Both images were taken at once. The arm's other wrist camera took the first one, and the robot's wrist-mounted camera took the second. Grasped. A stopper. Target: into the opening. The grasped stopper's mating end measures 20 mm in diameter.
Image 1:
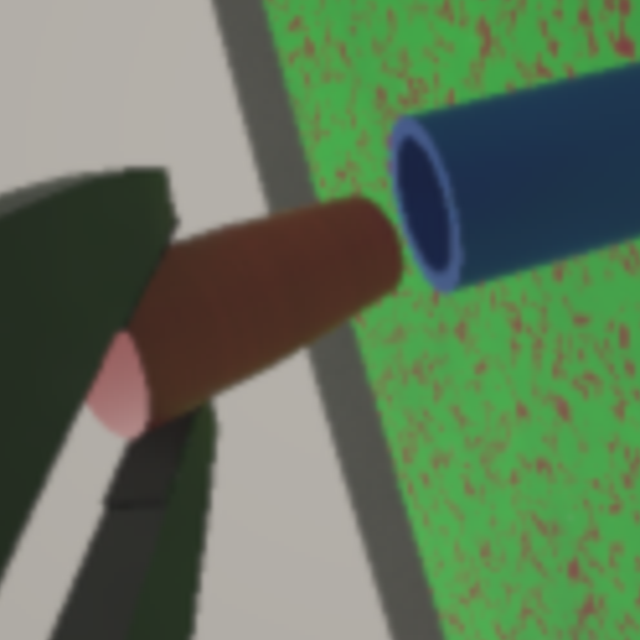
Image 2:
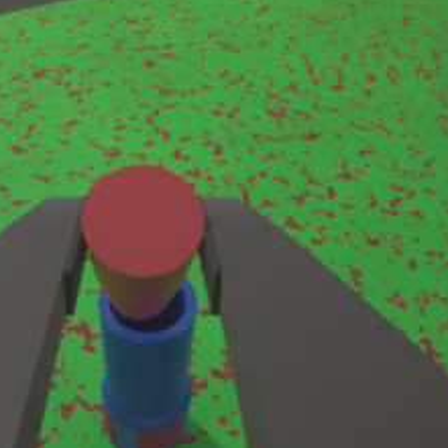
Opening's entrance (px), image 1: x=423, y=205
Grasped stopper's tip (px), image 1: x=368, y=245
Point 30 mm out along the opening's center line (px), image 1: x=225, y=256
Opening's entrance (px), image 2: x=147, y=301
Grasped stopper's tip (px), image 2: x=139, y=289
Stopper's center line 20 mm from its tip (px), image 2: x=140, y=263
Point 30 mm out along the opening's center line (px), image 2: x=148, y=222
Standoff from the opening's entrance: 10.5 mm
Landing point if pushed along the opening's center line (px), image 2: x=139, y=313
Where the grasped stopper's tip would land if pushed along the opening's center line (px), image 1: x=436, y=227

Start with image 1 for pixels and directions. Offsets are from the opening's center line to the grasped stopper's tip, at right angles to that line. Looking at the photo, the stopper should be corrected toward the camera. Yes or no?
No

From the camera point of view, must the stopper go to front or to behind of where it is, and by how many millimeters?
To behind, 3.1 mm

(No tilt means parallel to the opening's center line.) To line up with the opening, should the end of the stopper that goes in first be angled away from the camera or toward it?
toward

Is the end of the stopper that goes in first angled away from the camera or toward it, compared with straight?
away

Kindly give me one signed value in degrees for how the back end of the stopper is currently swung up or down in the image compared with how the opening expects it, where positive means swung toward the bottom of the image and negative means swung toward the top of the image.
+6.4°
